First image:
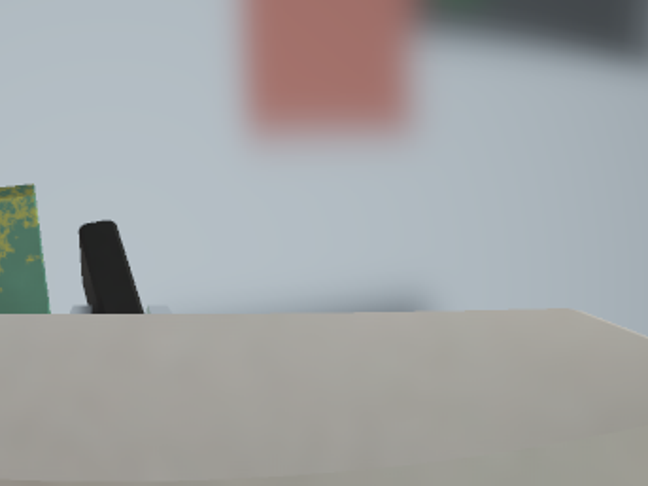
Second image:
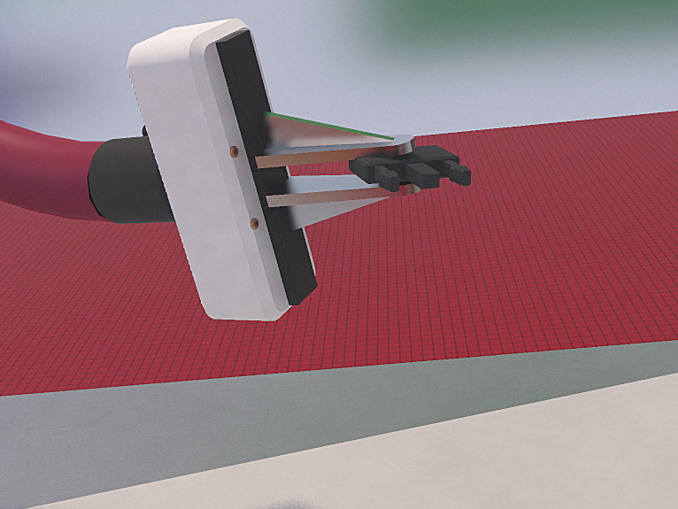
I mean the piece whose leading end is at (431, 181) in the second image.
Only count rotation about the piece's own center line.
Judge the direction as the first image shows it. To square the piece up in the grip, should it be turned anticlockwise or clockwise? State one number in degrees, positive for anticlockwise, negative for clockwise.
-13.4
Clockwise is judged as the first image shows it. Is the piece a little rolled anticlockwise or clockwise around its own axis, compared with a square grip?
anticlockwise
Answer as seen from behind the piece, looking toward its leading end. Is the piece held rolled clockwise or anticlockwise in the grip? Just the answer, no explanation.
anticlockwise
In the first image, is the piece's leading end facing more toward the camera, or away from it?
away
